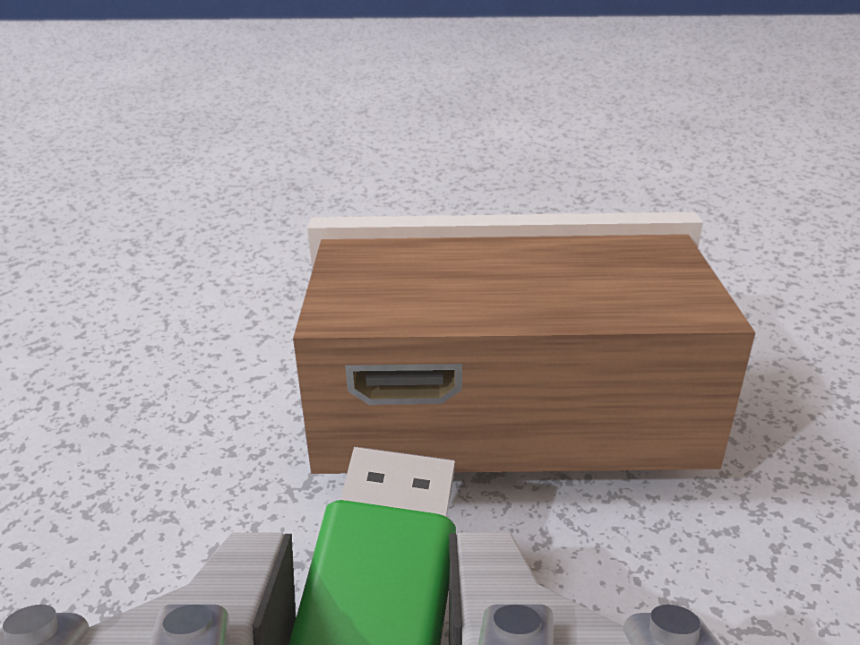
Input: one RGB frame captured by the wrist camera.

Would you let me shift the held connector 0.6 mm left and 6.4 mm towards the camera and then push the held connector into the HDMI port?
Not yet. Tilt the held connector's back end 8 deg right and 20 deg towards the camera, pivoting on its tip. Then make that move, and slide it straight in.
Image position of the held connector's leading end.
(405, 460)
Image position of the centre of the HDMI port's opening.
(404, 384)
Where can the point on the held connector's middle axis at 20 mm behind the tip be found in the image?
(374, 604)
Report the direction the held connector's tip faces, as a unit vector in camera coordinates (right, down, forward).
[0.17, -0.77, 0.61]
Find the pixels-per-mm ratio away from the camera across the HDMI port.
5.6
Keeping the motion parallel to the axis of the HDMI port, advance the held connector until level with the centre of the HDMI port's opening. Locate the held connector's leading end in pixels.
(406, 419)
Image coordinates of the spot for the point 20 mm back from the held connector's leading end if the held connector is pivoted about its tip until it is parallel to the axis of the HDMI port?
(400, 577)
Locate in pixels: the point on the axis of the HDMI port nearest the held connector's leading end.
(402, 424)
